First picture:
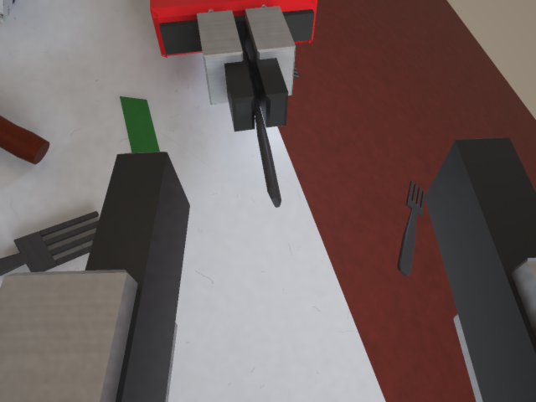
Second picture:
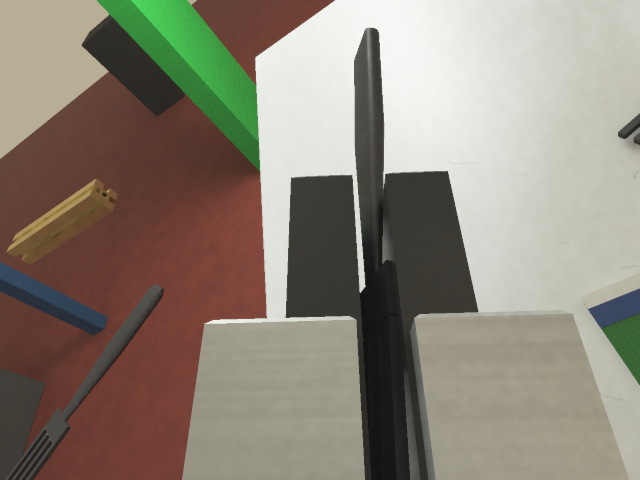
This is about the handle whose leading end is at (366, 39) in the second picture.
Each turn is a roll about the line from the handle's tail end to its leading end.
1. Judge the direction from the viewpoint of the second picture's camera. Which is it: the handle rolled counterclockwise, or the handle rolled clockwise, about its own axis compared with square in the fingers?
Clockwise
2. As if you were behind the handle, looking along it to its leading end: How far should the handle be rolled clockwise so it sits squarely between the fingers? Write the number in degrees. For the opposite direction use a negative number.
-17
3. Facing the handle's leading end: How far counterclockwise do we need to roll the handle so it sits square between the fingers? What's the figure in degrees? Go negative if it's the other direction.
-17
